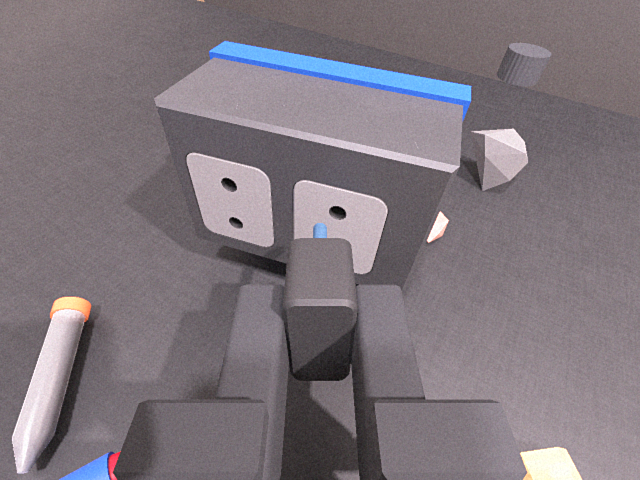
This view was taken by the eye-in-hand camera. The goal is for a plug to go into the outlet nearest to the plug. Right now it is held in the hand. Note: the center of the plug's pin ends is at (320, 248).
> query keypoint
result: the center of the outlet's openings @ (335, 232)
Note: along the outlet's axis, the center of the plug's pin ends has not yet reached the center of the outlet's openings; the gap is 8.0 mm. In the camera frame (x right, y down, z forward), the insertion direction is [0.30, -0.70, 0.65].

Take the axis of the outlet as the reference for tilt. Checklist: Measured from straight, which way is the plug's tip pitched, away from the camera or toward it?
The tip is pitched 8.8° away from the camera.
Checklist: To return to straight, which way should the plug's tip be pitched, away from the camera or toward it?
The tip should be pitched 8.8° toward the camera.
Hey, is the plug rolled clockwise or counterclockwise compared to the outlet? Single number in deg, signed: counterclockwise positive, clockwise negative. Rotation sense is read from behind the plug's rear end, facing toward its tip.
4.1
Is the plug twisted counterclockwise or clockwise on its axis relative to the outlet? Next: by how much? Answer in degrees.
4.1° counterclockwise
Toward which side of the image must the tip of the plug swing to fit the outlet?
Right
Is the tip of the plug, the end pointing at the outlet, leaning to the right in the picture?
No
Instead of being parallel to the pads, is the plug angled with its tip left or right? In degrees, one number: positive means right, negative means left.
0.0
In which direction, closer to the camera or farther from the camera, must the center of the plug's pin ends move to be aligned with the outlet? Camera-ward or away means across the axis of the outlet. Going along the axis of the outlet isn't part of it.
closer
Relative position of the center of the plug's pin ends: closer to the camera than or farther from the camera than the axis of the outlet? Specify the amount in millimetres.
1.5 mm farther
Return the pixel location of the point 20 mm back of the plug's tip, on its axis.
(320, 295)
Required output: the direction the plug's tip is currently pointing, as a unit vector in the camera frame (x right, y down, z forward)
[0.00, -0.68, 0.74]
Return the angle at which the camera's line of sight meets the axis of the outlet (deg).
47.3
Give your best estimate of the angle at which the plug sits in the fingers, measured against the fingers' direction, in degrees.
0.0
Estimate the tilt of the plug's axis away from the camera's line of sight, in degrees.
44.1
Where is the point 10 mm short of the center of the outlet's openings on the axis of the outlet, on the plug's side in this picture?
(326, 252)
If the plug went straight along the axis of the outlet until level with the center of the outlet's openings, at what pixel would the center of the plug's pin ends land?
(326, 232)
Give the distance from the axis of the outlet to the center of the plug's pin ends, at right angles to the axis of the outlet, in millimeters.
3.2
